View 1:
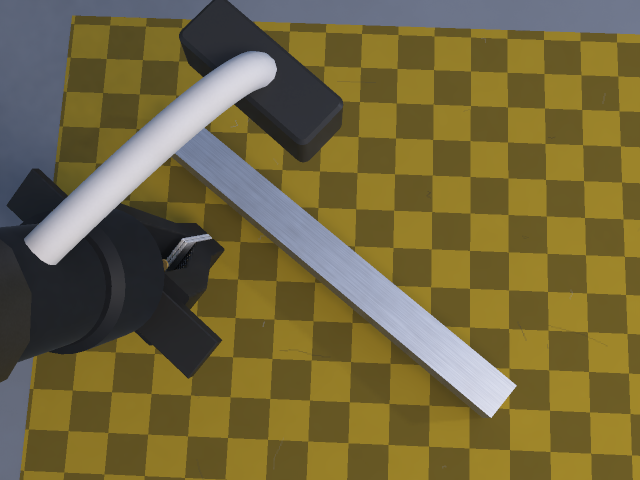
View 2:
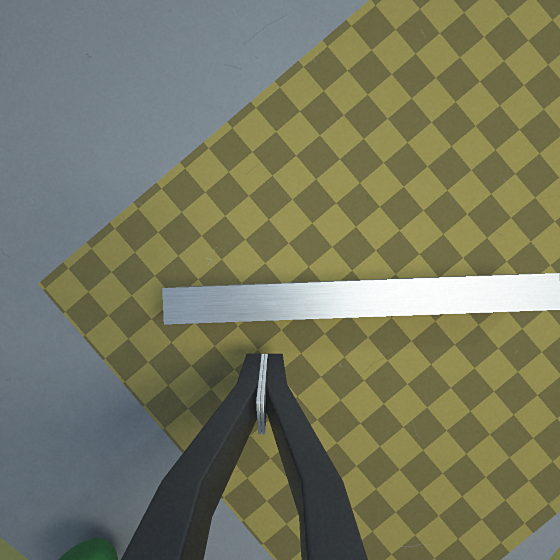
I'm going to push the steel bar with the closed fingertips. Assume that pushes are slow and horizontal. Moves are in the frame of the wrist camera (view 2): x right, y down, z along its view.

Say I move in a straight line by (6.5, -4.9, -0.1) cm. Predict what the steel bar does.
It slides along with almost no turn.

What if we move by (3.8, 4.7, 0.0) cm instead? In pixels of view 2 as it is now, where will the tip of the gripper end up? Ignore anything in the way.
(324, 441)

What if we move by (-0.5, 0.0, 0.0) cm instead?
(256, 368)

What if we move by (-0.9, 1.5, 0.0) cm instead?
(250, 391)

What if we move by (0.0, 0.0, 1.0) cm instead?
(266, 362)

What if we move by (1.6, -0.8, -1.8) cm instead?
(292, 367)

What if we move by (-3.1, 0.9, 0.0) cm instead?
(217, 382)
